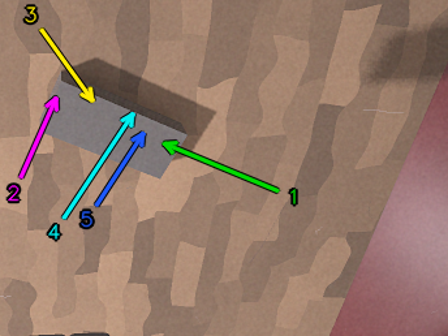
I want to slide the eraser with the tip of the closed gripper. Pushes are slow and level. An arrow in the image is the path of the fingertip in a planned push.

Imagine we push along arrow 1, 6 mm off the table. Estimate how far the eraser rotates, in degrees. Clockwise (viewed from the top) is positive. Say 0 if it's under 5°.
0
